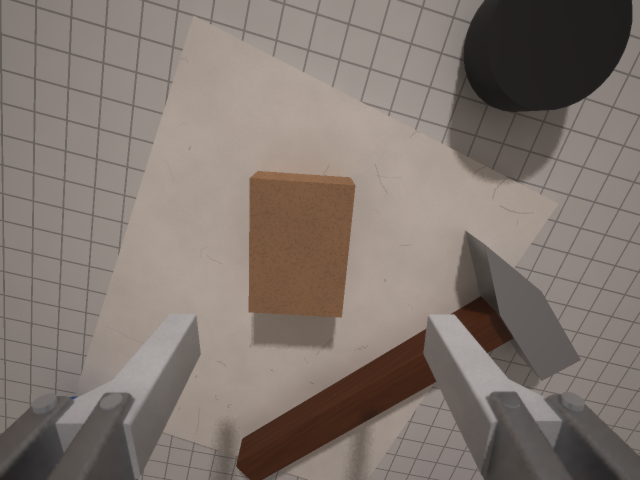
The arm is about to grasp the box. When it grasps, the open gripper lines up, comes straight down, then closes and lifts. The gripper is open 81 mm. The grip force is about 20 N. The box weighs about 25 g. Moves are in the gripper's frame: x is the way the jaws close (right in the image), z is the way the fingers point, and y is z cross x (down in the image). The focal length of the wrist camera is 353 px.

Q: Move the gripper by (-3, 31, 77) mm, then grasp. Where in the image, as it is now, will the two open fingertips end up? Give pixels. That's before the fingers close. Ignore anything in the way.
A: (238, 305) and (375, 305)

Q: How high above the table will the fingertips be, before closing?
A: 14 mm

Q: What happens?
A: It's held firmly, and lifts cleanly.
